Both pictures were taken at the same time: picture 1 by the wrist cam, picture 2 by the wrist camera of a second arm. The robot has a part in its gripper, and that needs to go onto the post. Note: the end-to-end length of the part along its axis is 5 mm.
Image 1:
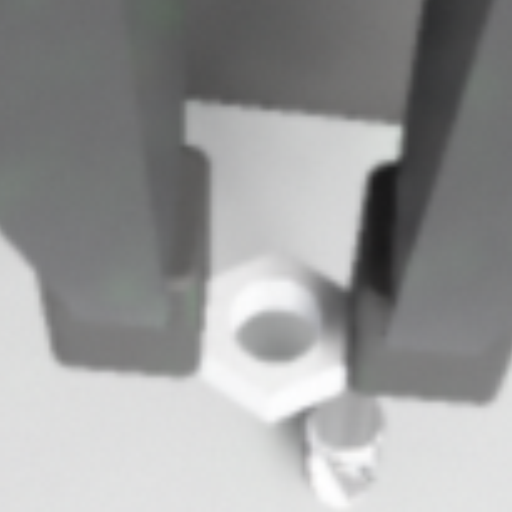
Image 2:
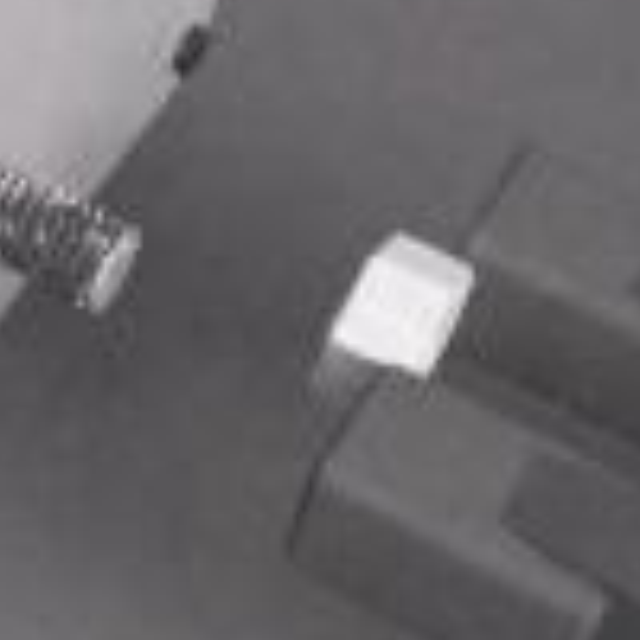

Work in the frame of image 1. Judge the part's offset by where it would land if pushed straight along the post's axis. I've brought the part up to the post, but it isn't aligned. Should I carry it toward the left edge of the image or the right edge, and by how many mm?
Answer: The right edge, 5.8 mm
